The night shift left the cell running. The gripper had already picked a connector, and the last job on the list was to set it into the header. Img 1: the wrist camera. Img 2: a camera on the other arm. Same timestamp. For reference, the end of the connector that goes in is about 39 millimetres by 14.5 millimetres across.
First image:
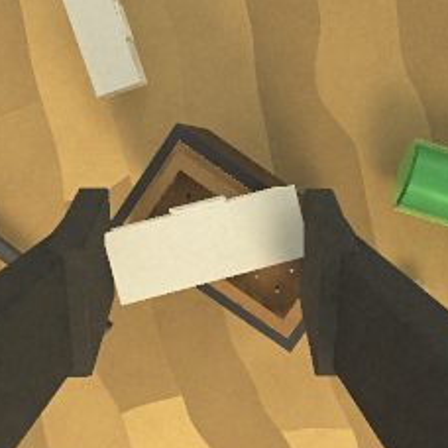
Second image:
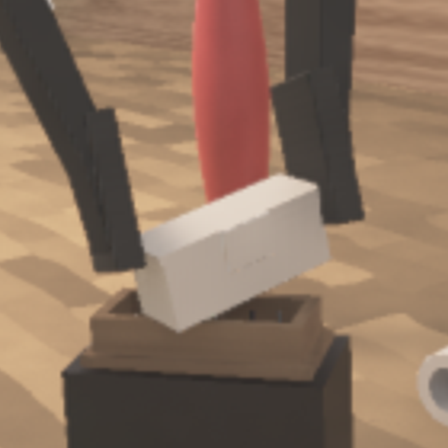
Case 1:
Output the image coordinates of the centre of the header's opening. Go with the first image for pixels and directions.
(231, 245)

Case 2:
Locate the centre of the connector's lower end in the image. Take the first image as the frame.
(202, 238)

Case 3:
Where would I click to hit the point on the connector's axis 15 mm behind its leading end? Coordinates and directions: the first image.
(207, 243)

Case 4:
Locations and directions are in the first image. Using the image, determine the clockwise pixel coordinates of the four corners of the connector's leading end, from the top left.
(109, 229), (276, 186), (291, 247), (126, 291)

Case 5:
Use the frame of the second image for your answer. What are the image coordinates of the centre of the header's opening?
(206, 306)

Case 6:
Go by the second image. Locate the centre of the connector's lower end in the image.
(238, 287)

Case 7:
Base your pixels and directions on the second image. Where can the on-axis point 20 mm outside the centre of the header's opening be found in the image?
(201, 215)

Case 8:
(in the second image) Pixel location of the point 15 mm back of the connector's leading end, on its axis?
(224, 222)

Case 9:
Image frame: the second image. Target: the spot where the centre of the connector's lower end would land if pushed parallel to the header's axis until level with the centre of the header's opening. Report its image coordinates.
(239, 304)

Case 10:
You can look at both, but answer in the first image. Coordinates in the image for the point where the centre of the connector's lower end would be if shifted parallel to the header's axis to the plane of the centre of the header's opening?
(203, 236)

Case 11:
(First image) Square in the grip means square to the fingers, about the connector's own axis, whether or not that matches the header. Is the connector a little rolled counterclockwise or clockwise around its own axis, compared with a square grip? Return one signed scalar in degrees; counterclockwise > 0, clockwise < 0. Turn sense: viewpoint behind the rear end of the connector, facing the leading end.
14.4

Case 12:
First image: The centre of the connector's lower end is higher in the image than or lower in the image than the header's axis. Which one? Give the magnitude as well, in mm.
higher, 2.1 mm

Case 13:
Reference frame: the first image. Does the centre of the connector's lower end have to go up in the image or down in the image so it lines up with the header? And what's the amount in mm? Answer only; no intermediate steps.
down, 2.1 mm

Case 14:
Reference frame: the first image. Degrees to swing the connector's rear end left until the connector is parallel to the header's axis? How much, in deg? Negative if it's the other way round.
10.4

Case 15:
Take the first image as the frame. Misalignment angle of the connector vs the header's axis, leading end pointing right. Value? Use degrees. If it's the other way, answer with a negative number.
-10.4

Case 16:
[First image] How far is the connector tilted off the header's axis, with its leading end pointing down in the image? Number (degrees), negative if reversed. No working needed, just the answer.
2.9

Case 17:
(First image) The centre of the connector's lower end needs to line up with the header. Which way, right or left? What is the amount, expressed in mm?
right, 6.5 mm

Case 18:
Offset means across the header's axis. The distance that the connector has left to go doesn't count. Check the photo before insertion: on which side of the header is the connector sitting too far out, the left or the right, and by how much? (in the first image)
The left, 6.5 mm

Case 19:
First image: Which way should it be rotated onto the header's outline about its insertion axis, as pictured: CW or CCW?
CW

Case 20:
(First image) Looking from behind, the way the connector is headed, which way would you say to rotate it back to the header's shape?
Clockwise.
